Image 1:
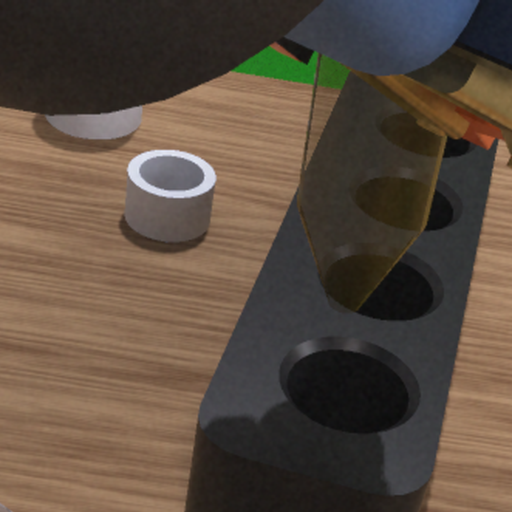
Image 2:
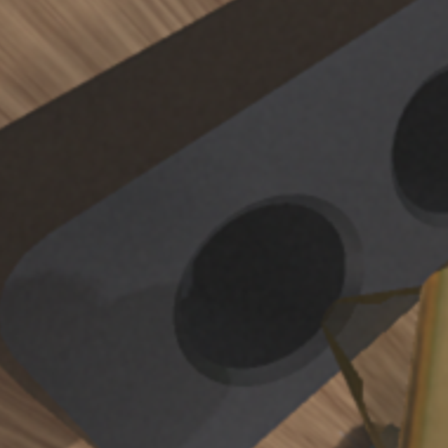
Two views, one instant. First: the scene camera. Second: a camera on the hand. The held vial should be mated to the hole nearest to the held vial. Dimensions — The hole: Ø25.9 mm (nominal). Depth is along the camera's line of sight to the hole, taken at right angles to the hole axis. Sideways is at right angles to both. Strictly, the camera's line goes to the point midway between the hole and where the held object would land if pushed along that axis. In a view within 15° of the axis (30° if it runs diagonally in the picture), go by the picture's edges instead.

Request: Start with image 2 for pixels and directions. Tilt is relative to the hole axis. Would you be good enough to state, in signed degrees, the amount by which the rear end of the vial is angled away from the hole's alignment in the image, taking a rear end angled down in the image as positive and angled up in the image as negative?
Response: -1.6°

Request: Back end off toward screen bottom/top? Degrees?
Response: Toward screen top, 1.6°

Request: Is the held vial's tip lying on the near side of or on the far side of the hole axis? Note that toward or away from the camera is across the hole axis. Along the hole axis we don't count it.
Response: near side
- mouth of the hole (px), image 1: (349,382)
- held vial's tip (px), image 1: (344,303)
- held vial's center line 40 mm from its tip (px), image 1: (378,120)
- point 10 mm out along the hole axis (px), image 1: (359,346)
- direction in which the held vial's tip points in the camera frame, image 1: [-0.11, 0.76, 0.64]
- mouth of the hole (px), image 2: (277,290)
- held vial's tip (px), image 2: (342,318)
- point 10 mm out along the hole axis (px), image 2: (317,313)
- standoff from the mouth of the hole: 20.0 mm
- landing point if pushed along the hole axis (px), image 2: (257,271)
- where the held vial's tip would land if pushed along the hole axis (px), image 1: (326,379)
